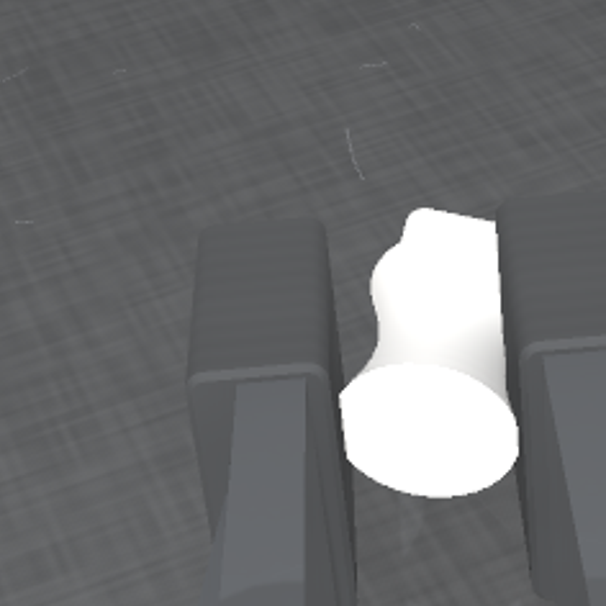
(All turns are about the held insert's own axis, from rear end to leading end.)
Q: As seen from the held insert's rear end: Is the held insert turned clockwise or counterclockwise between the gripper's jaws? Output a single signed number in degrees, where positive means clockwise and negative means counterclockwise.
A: 14
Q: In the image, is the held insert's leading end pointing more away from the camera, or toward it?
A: Away
